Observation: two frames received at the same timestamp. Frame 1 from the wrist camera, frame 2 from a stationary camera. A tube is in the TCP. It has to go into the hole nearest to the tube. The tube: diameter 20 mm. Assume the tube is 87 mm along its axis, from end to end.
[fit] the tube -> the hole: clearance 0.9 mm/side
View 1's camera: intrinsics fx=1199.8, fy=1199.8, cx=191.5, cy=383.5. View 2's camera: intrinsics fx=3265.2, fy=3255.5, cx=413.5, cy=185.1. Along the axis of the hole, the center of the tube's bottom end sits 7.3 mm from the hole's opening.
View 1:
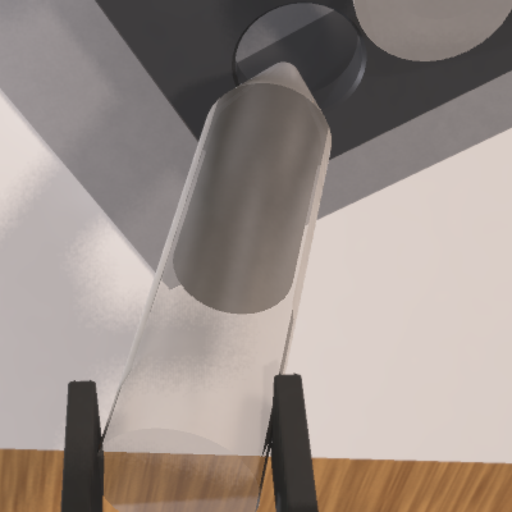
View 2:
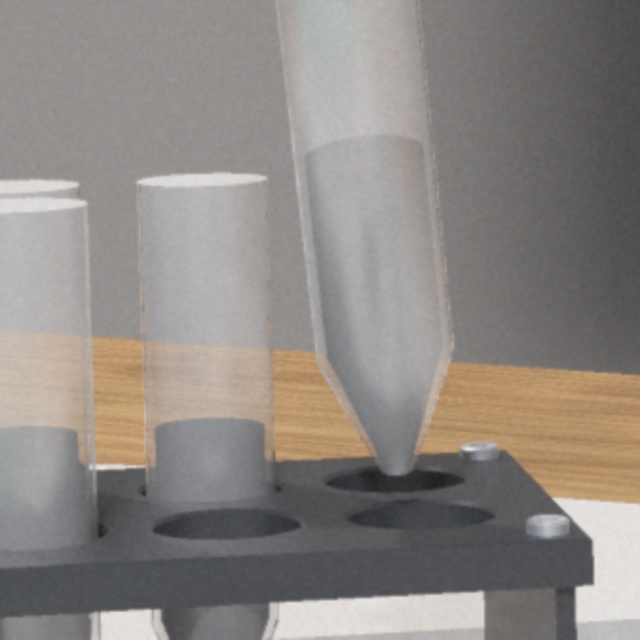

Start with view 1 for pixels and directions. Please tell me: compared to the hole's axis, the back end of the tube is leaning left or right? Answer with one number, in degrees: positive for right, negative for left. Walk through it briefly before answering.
Tip at [284, 75]
50 mm back along its center line: [231, 274]
If it were straight, that would be at [313, 275]
The difference has a component of 81.0 px left
At about 7.29 px/mm, that's 81.0 / 7.29 = 11.1 mm
Its back end leans asin(11.1 / 50) = 13° that way, so its tip points right
Answer: -13

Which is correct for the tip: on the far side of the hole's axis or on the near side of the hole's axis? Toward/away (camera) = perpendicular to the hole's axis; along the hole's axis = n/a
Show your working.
View 1: tip at [284, 75], hole at [299, 63]
View 2: tip at [397, 468], hole at [421, 514]
Let g be the gap along the axis, d the offset away from view 1's camera, and s the offset to the right in view 1
s ≈ -2.8 mm
In view 1 it looks 1.4 mm out along the axis: 0.53 g + 0.85 d + 0.01 s = 1.4
In view 2 it looks 6.7 mm out along the axis: 0.98 g - 0.04 d + 0.19 s = 6.7
Solving: g = 7.3 mm, d = -2.8 mm
Answer: Near side
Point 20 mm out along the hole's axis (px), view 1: [310, 131]
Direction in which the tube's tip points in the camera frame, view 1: [0.20, -0.72, 0.67]
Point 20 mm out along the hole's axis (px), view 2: [418, 380]
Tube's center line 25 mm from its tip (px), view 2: [380, 309]
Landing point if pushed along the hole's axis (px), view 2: [398, 517]
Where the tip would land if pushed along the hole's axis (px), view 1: [280, 51]
